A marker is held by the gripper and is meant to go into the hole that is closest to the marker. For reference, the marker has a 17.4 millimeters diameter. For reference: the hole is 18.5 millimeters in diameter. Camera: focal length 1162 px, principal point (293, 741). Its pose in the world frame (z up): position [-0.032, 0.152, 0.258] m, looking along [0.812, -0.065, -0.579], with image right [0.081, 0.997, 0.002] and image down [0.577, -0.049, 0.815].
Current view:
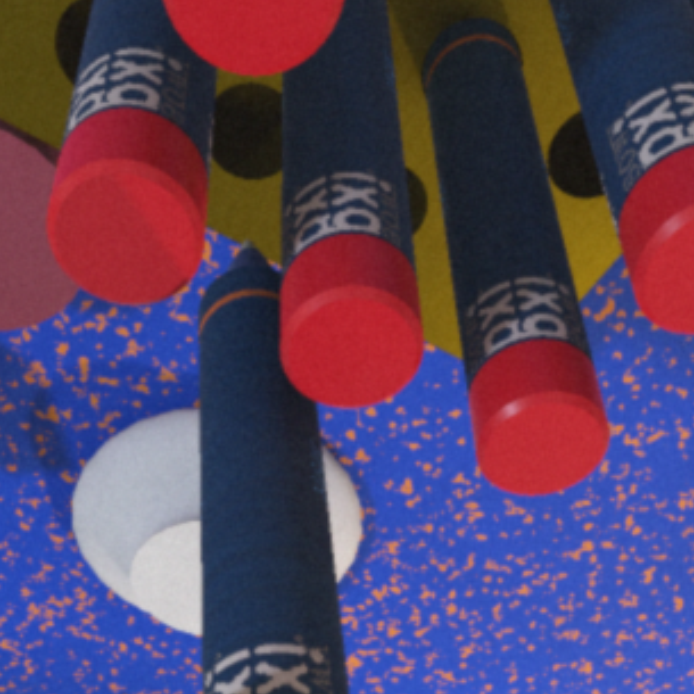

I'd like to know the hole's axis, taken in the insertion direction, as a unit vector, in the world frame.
[0.00, 0.00, -1.00]
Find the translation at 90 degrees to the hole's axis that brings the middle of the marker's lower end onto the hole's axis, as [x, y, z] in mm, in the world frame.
[0.1, -0.1, 0.0]
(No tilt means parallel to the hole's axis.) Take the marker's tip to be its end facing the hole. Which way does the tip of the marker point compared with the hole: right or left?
Left
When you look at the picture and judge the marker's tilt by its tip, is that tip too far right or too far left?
The tip is too far left.
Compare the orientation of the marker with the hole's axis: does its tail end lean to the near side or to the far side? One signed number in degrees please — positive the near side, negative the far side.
2.5
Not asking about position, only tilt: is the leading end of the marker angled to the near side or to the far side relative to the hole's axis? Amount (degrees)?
far side, 2.5°
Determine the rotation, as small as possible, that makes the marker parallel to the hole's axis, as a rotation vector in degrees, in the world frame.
[3, 2, 0]
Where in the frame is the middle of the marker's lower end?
(248, 244)
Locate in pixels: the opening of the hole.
(251, 132)
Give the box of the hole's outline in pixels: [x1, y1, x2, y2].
[203, 82, 299, 179]
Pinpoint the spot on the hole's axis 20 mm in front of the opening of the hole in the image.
(249, 189)
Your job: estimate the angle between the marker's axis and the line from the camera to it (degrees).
29.1°
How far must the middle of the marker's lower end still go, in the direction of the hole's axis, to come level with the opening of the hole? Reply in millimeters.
38 mm
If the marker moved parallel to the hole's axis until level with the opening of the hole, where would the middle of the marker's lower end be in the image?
(252, 132)
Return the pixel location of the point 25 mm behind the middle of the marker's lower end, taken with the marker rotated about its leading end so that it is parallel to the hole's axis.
(245, 334)
